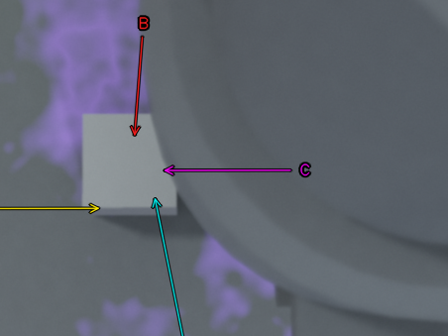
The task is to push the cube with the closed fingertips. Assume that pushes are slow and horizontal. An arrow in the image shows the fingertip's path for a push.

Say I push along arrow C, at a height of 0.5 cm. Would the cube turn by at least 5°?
No.

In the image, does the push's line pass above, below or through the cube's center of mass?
Through it

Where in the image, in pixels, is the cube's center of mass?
[132, 167]

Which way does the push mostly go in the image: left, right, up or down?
left
